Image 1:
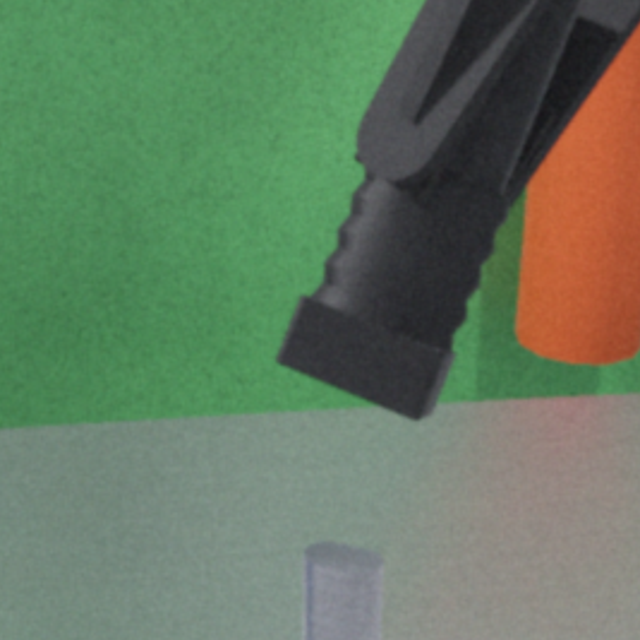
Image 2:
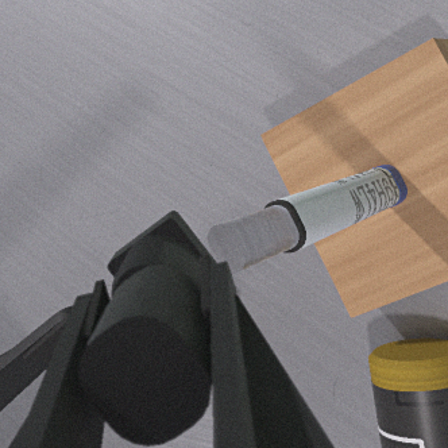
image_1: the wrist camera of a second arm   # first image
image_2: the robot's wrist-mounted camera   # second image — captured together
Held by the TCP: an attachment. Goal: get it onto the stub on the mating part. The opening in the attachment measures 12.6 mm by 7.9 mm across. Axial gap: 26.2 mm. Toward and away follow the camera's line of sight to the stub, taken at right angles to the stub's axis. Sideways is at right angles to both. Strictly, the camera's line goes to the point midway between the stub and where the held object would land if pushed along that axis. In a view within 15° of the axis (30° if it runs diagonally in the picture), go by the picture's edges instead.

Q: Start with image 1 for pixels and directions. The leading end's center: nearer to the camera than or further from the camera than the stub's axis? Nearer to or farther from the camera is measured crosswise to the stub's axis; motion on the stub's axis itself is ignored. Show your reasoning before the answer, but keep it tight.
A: Image 1: leading end at x=355, y=389, stub at x=343, y=557
Image 2: leading end at x=174, y=272, stub at x=225, y=249
Let g be the gap along the axis, d the offset away from image 1's camera, and s the offset to the right in image 1
s ≈ 1.2 mm
In image 1 it looks 23.1 mm out along the axis: 0.86 g + 0.51 d = 23.1
In image 2 it looks 11.5 mm out along the axis: 0.49 g - 0.78 d - 0.39 s = 11.5
Solving: g = 26.2 mm, d = 1.1 mm
Final answer: further

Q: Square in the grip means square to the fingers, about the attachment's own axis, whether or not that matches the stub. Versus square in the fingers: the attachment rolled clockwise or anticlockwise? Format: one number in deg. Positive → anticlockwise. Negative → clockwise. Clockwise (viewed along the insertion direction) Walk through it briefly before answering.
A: Across its leading end, its midline runs from x=286, y=361 to x=425, y=419
Square in the fingers, that would run from x=298, y=362 to x=416, y=418
So it's rolled about 23° anticlockwise
Final answer: +23

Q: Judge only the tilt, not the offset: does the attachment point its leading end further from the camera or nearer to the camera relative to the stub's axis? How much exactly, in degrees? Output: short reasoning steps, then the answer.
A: If it were straight, the attachment would be seen about 66° from end-on
It's seen about 84° from end-on
Its back end leans 84 - 66 = 18° further from the camera, so its leading end points nearer to the camera
Final answer: 18° nearer

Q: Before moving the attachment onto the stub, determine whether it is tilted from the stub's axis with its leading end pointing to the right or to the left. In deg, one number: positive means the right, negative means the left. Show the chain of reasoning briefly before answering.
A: Leading end at x=355, y=389
30 mm back along its center line: x=436, y=188
If it were straight, that would be at x=361, y=178
The difference has a component of 78.3 px to the right
At about 7.48 px/mm, that's 78.3 / 7.48 = 10.5 mm
Its back end leans asin(10.5 / 30) = 20° that way, so its leading end points to the left
Final answer: -20

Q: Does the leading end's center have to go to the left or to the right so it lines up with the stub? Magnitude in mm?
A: 1.2 mm left

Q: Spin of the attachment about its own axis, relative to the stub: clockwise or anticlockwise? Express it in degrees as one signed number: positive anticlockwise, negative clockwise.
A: +8
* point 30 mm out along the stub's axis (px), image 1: x=346, y=367
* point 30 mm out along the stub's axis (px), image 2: x=158, y=275
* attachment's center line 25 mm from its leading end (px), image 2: x=165, y=305
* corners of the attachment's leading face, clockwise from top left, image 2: x=111, y=255, x=174, y=207, x=238, y=290, x=174, y=335
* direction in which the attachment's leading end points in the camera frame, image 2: [0.15, -0.13, 0.98]
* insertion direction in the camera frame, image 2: [0.58, -0.11, 0.81]
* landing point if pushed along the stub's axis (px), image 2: x=232, y=249
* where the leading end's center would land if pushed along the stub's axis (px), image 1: x=351, y=553
